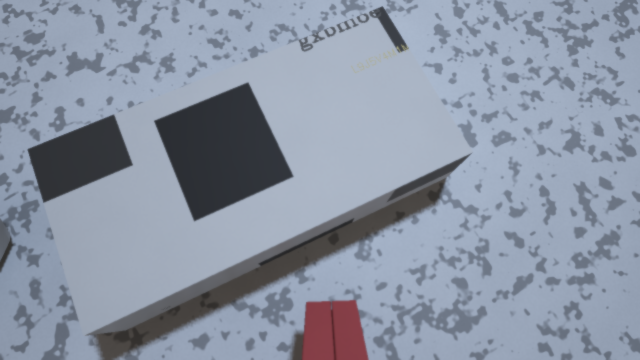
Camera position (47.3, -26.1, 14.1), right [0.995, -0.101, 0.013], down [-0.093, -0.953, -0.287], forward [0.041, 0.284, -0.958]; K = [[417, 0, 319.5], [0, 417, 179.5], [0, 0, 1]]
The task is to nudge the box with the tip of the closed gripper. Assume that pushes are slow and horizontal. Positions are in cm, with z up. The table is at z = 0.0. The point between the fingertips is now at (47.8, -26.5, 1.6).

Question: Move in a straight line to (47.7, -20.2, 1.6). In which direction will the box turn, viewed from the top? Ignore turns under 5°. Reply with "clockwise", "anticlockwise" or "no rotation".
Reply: anticlockwise
